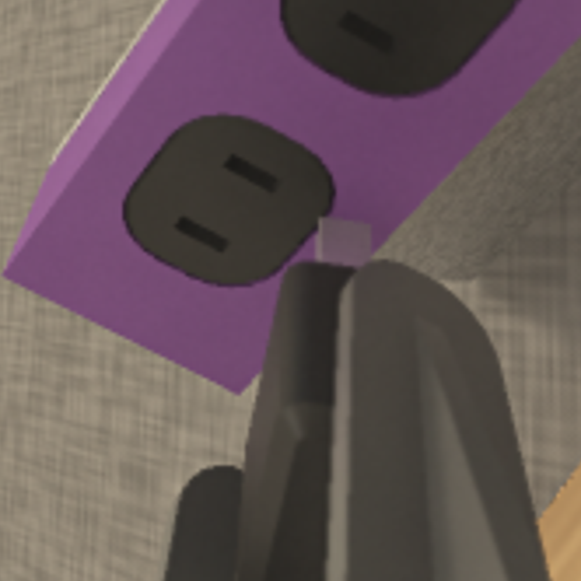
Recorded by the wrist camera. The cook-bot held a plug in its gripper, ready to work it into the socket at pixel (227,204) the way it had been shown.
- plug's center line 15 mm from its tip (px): x=334, y=349
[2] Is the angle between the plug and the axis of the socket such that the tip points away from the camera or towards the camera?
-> away
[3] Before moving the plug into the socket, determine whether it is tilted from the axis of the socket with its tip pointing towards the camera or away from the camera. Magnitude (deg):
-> 8° away
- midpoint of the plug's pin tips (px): x=334, y=264
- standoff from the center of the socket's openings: 1.3 mm
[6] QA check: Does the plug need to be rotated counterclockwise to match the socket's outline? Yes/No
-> No
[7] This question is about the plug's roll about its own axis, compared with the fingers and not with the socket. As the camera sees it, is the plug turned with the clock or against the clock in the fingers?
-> against
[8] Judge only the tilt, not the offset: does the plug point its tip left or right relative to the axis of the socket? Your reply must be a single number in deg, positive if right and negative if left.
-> -4
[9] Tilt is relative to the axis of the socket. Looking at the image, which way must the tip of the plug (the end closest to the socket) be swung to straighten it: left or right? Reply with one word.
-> right
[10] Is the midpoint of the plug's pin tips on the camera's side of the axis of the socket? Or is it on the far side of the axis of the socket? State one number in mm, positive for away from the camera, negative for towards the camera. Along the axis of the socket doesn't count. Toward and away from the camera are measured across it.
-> 5.3
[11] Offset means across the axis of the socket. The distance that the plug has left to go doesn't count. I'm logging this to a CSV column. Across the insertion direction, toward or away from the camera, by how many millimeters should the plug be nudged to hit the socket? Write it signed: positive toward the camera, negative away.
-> 5.3
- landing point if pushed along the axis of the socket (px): x=335, y=256
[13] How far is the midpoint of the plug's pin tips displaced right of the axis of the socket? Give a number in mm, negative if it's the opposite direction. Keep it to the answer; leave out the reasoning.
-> 14.5
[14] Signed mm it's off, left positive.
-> -14.5 mm
